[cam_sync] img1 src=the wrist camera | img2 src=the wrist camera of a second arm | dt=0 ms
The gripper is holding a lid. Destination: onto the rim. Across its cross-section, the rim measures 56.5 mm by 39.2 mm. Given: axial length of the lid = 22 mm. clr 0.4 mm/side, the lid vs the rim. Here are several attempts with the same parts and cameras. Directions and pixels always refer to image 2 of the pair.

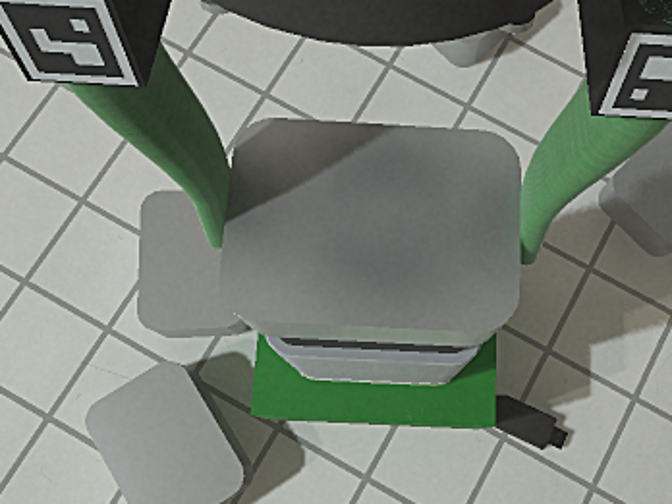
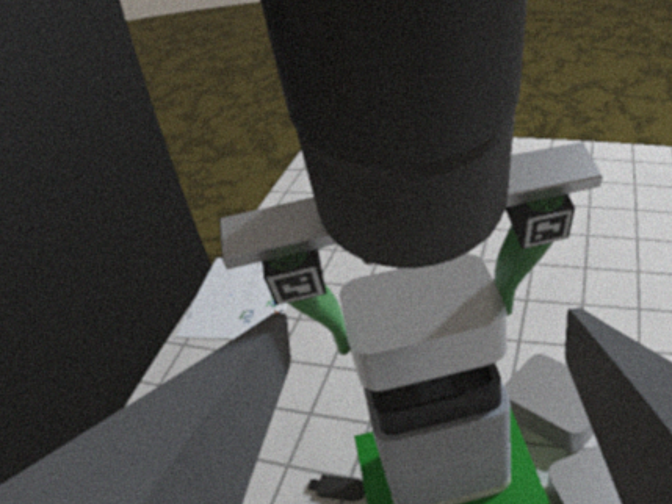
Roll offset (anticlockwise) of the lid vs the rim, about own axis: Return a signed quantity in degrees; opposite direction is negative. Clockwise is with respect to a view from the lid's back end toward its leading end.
0

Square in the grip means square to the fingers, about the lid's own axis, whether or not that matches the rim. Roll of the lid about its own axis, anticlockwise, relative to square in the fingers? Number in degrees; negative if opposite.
0

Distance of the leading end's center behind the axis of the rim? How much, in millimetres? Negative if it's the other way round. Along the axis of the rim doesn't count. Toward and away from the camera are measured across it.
0.0

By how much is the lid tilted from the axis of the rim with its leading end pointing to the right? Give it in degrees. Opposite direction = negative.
0

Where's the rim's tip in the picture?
(430, 368)

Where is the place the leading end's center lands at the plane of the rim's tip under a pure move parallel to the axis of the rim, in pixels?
(430, 368)

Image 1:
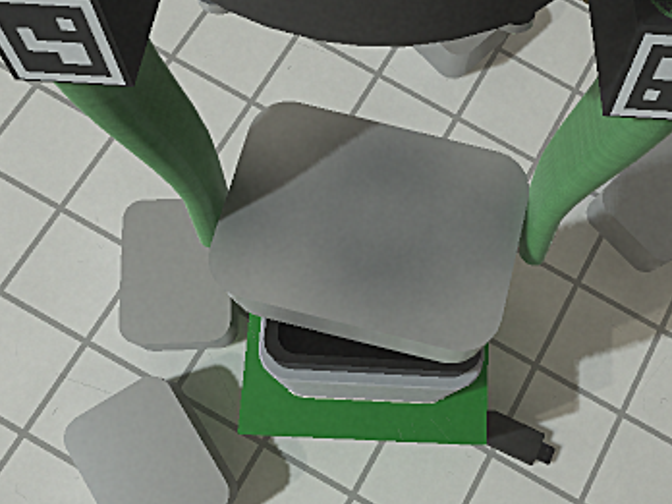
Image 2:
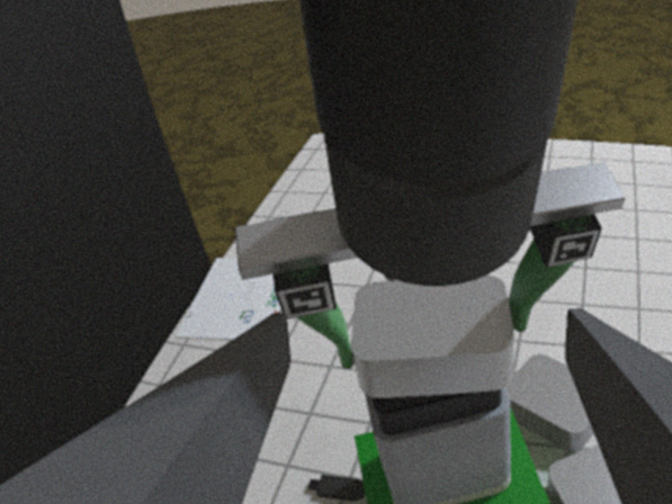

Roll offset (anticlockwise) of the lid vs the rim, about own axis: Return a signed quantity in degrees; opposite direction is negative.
-11

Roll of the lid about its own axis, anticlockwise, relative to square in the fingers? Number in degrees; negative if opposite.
-11

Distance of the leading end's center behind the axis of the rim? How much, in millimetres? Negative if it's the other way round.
-6.8

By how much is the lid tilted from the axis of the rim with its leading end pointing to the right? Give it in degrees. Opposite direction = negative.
-3

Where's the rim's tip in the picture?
(430, 368)

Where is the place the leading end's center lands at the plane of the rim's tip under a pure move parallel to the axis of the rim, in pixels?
(438, 378)

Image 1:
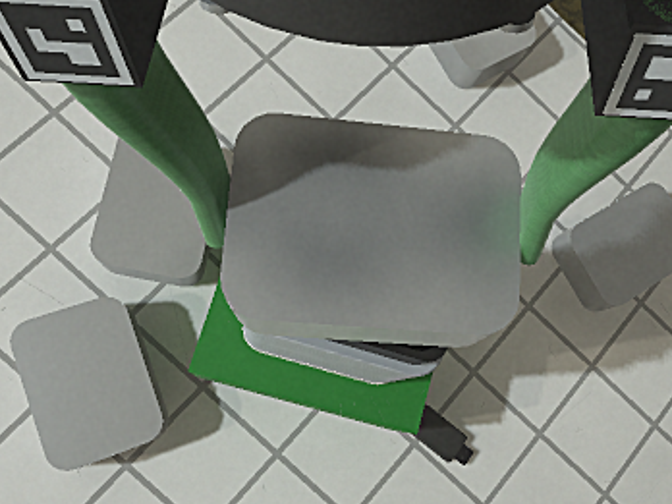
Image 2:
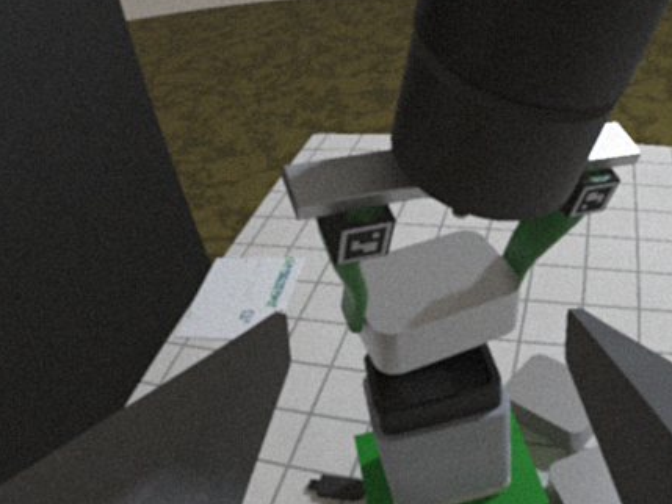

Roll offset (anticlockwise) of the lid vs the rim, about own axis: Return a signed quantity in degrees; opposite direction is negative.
+12

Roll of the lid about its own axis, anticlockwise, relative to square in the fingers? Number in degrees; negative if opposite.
0

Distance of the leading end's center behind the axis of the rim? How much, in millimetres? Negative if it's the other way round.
+1.6

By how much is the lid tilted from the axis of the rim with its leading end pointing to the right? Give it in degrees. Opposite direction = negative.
-5

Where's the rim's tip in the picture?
(430, 368)

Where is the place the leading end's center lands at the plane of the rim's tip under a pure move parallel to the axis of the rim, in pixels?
(438, 364)

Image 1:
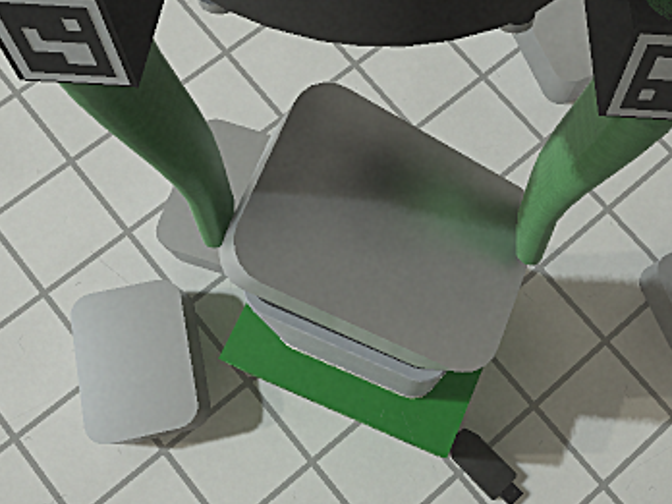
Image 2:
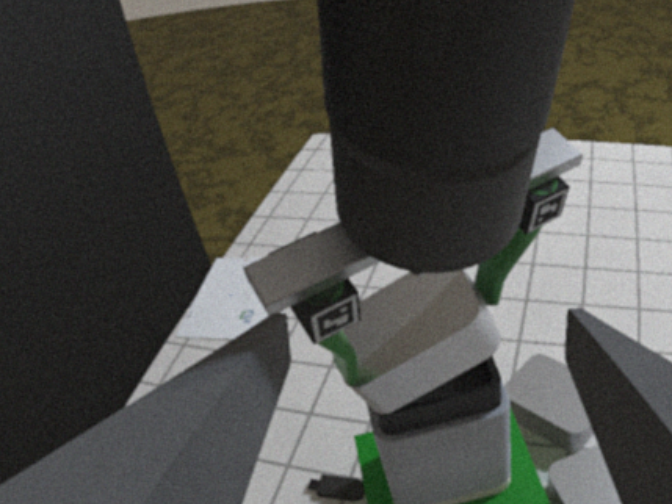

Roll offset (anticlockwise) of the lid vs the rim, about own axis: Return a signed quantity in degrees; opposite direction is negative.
+2

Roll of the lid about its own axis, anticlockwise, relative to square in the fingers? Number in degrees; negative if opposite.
-20

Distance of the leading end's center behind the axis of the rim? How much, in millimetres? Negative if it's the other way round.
0.0

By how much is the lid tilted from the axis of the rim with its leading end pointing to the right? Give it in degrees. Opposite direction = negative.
+22

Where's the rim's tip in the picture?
(430, 368)

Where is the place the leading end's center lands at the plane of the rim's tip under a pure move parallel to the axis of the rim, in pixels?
(429, 368)

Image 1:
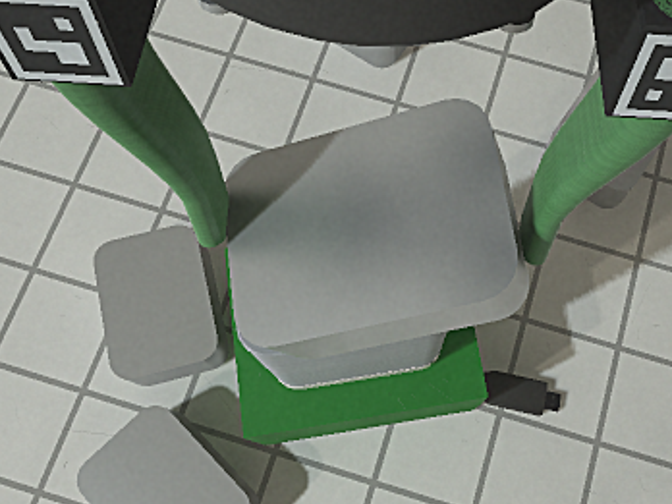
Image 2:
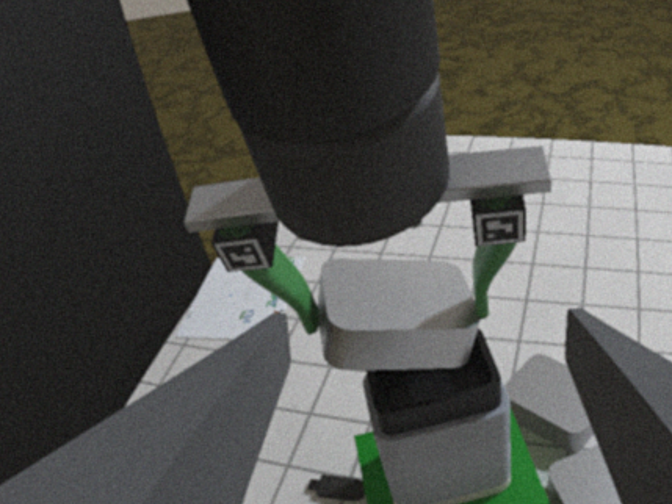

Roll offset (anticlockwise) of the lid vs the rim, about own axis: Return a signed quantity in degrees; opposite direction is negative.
0

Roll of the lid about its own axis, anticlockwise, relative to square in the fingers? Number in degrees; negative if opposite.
+12

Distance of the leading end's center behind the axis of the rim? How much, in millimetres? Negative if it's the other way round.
+7.9

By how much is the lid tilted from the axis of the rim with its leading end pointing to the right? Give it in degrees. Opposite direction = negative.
-17

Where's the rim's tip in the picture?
(430, 368)

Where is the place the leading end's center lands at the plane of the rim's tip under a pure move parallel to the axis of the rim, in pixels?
(397, 360)
